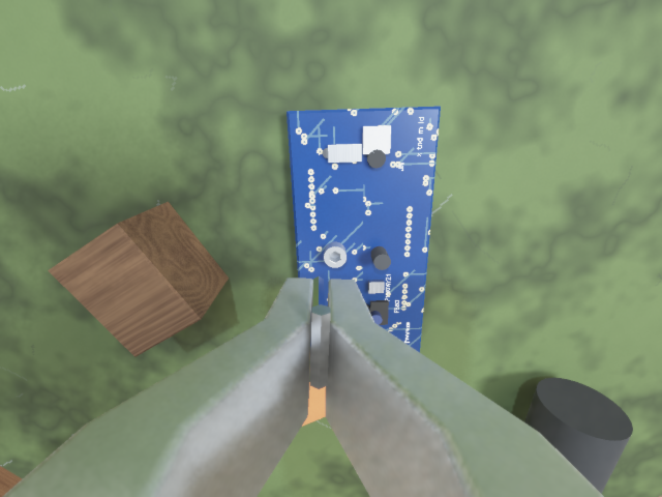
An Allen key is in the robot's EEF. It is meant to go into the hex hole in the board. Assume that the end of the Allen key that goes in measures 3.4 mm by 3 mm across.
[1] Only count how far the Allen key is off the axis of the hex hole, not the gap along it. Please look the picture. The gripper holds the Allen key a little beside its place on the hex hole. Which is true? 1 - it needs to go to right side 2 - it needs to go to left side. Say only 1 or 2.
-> 1
